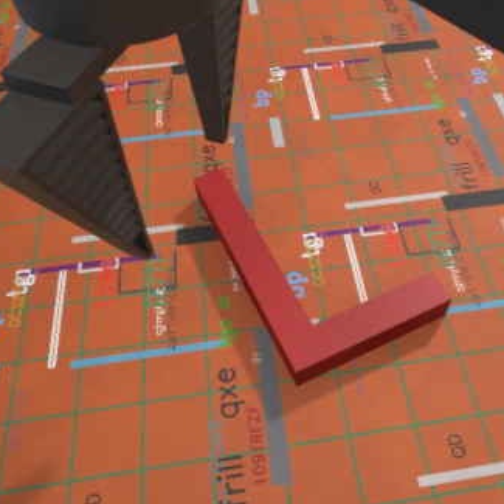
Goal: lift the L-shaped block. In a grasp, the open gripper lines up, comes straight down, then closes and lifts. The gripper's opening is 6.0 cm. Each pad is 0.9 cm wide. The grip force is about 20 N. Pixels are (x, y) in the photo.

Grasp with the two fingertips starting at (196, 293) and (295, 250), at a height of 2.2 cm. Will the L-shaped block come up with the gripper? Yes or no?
No
